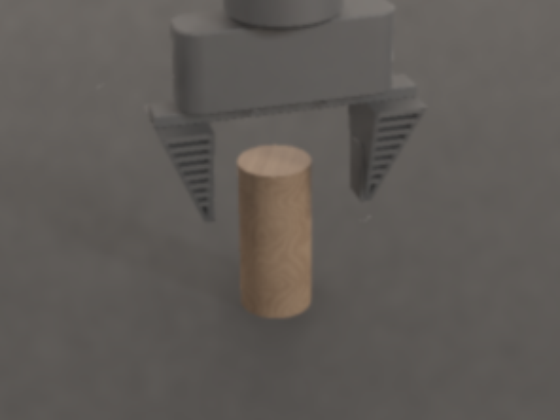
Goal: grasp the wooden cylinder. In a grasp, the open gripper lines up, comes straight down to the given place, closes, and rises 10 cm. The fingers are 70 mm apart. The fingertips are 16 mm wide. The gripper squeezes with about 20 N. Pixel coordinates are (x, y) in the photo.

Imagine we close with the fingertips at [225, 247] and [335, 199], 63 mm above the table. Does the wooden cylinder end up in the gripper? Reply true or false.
false
